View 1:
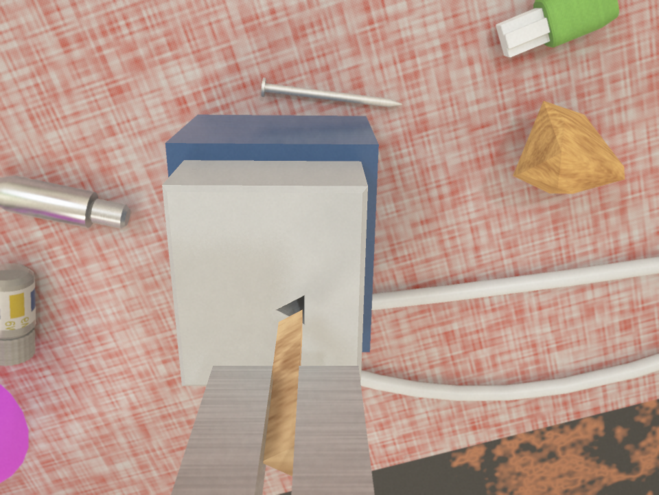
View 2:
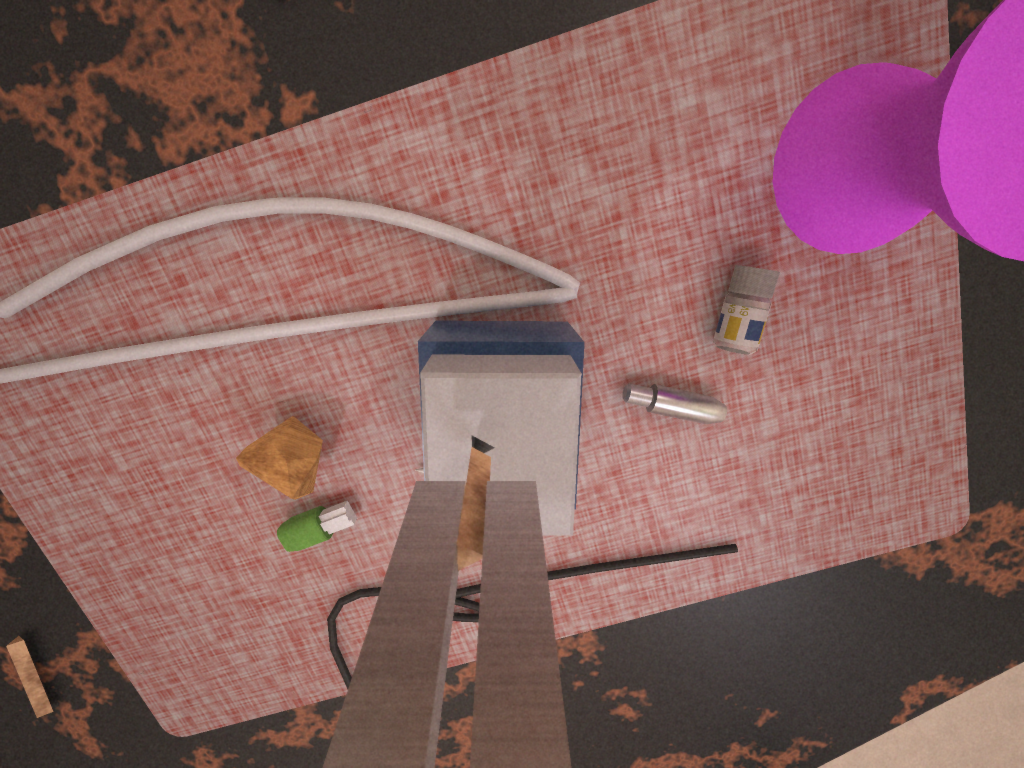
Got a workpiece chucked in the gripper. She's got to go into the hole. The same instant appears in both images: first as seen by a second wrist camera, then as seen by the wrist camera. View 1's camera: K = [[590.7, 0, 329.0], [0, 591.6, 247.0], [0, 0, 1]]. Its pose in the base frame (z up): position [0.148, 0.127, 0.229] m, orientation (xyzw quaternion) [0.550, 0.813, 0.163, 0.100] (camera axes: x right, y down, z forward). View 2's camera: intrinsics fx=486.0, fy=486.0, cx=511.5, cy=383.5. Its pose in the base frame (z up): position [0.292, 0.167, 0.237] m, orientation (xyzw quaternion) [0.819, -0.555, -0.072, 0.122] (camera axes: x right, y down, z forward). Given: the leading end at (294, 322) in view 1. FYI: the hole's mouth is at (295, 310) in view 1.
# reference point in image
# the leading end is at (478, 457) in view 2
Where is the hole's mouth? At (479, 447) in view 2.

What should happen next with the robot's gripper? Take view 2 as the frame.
It's lined up and straight, so guide it straight in.
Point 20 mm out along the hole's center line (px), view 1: (292, 347)
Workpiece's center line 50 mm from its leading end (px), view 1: (284, 448)
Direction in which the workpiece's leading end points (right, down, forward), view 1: [-0.02, -0.37, 0.93]
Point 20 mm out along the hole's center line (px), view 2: (476, 474)
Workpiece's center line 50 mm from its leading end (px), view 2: (468, 547)
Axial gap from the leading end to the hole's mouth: 7.2 mm
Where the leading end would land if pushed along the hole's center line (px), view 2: (479, 448)
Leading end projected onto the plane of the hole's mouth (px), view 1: (295, 309)
